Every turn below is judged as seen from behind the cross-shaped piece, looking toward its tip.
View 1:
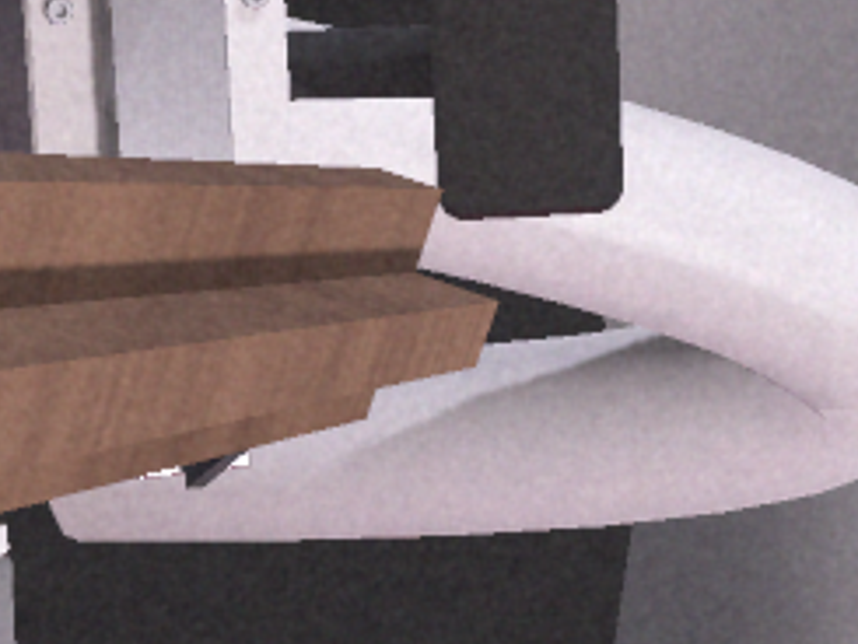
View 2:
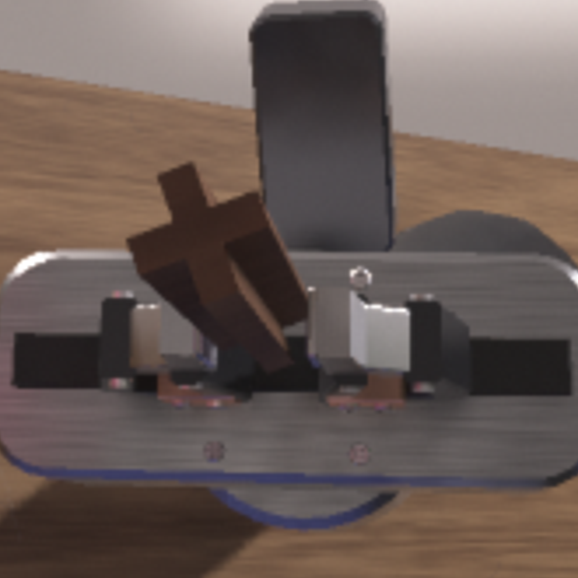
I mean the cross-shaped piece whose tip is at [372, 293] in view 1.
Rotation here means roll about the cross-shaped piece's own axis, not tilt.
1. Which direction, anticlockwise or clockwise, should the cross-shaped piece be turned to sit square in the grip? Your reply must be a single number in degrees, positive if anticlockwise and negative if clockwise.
21.1
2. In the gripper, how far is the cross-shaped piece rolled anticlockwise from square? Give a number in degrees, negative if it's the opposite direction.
-21.1
